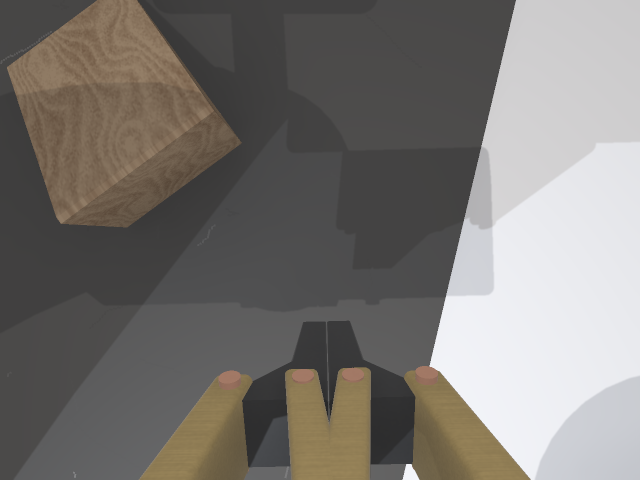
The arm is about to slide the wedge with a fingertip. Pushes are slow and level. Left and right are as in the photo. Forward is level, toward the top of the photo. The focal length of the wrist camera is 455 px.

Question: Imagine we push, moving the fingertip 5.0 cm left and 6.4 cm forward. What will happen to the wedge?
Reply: It slides, and turns counterclockwise by about 10° (seen from above).

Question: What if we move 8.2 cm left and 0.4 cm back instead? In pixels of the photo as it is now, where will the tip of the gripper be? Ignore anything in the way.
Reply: [31, 362]

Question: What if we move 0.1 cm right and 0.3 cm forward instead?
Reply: [331, 336]

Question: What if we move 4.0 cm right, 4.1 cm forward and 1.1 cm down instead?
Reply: [460, 201]
